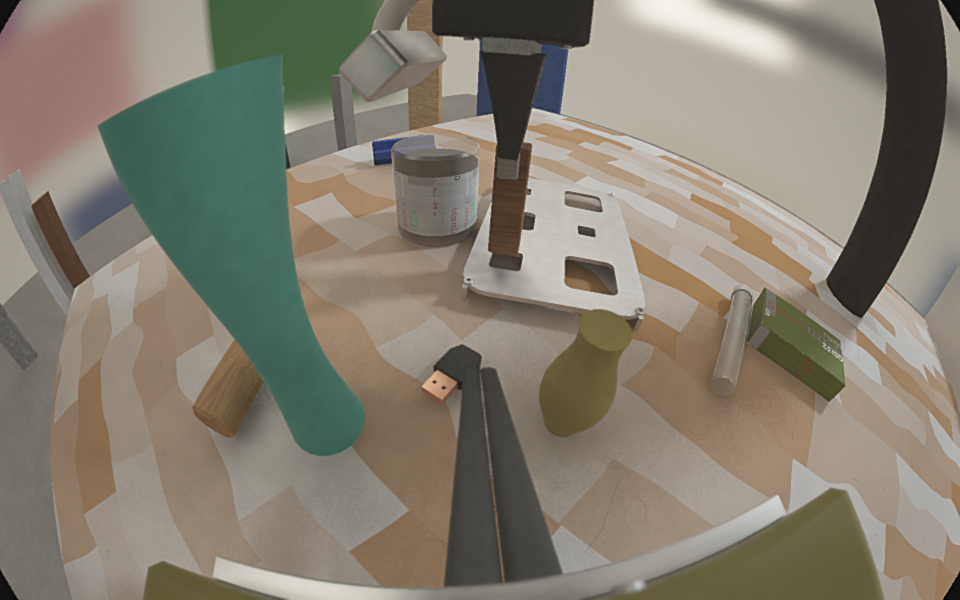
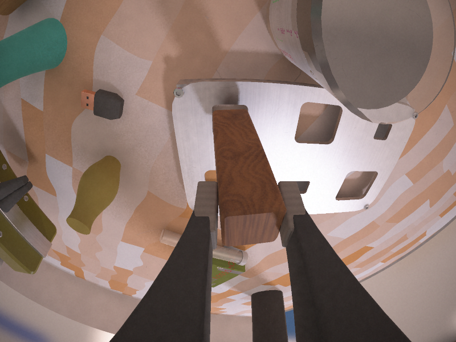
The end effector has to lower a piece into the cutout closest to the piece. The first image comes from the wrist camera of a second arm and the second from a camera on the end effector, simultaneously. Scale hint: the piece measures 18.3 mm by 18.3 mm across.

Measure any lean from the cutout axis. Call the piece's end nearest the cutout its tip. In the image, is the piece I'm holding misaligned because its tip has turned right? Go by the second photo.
No

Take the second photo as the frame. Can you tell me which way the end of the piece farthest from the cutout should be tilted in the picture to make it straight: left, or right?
Left

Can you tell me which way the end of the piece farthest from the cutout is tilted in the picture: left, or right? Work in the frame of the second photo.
Right

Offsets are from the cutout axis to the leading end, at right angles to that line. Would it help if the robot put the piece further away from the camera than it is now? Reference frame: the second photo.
Yes

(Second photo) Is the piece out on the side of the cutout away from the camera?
No

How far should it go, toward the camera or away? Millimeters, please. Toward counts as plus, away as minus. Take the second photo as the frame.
-2.1 mm
